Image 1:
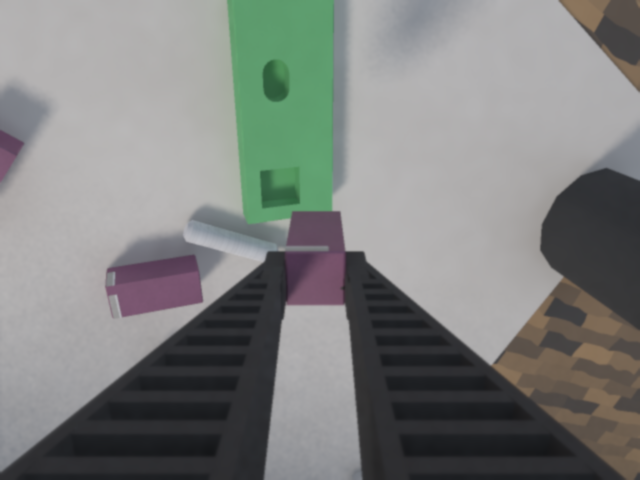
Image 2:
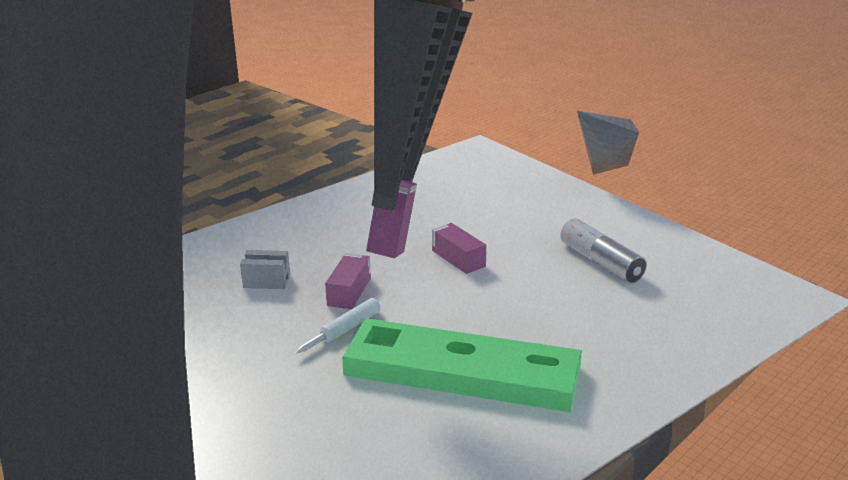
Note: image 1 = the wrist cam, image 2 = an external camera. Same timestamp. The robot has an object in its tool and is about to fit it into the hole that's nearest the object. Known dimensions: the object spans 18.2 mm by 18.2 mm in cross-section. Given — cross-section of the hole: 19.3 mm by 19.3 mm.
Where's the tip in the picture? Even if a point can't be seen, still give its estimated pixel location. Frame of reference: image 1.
x=316, y=233

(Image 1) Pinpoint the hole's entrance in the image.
x=280, y=187

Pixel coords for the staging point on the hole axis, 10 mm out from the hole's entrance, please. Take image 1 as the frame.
x=285, y=195

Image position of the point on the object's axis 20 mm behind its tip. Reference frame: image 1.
x=315, y=252

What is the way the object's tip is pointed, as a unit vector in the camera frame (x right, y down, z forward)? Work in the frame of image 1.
[0.00, -0.34, 0.94]

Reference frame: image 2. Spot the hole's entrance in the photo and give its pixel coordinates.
x=382, y=336

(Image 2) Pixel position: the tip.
x=385, y=252

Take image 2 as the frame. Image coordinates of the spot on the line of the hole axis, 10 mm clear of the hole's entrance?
x=382, y=322

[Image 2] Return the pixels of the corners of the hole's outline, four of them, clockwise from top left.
x=372, y=325, x=402, y=329, x=392, y=347, x=362, y=342

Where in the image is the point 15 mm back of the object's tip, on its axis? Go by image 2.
x=389, y=228

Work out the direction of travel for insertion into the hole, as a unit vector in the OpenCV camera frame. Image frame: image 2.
[0.01, 0.87, 0.49]

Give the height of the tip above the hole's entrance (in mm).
60.2

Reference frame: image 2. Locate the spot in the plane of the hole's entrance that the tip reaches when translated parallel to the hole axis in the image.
x=388, y=336

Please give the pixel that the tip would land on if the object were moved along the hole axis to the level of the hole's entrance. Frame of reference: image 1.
x=278, y=181

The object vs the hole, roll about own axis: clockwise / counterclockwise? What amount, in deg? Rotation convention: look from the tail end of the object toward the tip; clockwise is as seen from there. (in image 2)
1° clockwise

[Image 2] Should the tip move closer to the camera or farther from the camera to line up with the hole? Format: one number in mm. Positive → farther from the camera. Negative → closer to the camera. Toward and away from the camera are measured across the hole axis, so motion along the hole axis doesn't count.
0.2

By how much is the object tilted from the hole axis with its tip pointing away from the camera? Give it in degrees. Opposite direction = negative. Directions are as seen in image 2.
-15

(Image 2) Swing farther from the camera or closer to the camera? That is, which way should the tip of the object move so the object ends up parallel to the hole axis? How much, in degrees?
15° farther

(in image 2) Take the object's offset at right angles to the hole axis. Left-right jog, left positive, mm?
3.5 mm

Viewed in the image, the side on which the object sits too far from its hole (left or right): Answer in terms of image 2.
Right

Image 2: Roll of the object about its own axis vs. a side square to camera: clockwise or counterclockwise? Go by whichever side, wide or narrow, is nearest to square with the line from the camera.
clockwise

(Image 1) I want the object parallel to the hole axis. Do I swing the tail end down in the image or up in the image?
down

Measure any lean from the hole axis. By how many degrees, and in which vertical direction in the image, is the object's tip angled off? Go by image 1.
7° down
